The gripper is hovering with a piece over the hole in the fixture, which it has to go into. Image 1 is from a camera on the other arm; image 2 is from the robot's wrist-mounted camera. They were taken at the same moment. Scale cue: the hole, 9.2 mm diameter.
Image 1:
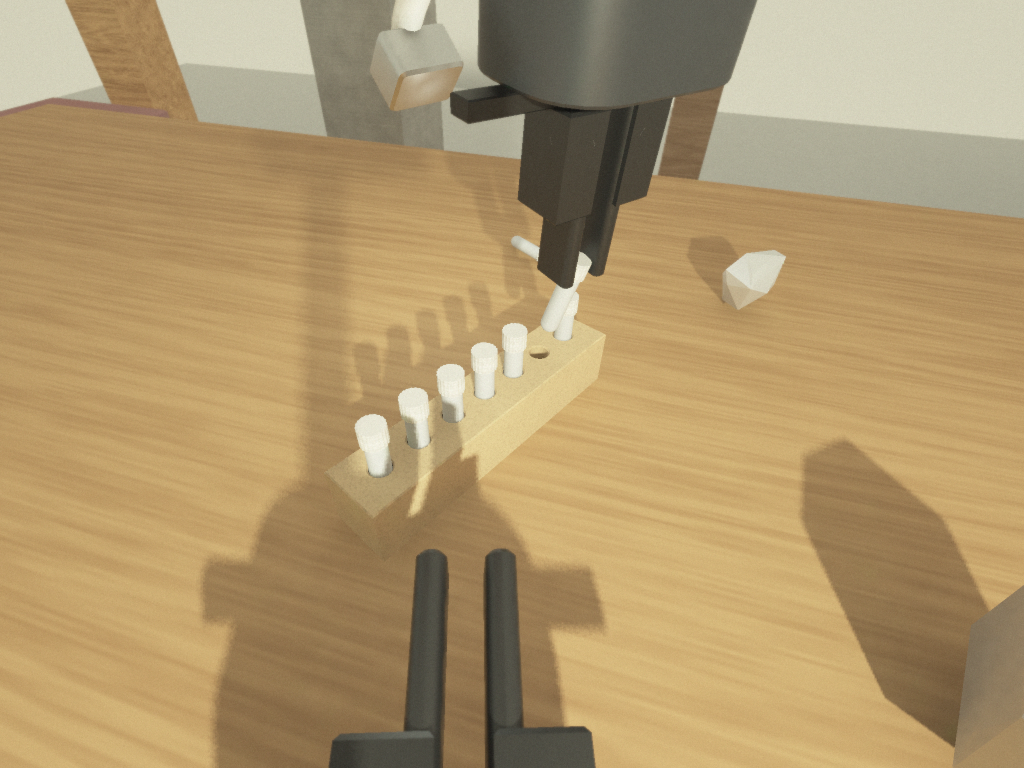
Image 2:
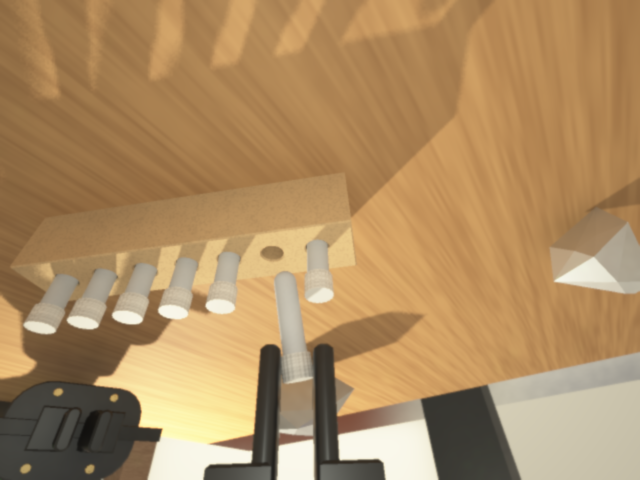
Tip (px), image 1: (546, 329)
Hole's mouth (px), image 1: (539, 351)
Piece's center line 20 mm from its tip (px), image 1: (562, 295)
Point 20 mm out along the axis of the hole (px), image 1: (542, 316)
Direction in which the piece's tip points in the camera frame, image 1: [-0.27, 0.65, 0.71]
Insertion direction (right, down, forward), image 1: [-0.02, 0.74, 0.68]
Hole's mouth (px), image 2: (272, 254)
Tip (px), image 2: (283, 272)
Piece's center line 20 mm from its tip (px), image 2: (290, 322)
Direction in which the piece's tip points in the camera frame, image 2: [-0.18, -0.87, 0.46]
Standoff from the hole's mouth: 10 mm
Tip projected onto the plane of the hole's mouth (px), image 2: (284, 251)
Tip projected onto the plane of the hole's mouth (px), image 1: (545, 346)

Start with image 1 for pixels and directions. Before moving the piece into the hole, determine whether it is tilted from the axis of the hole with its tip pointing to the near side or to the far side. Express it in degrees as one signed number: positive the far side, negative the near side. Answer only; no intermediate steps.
3

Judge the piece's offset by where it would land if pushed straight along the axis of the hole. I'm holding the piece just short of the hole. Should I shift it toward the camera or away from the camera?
I should shift it toward the camera.

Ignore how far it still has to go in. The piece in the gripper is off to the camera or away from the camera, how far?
Away from the camera, 4 mm.

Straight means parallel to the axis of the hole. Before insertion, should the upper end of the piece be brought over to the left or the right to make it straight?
left
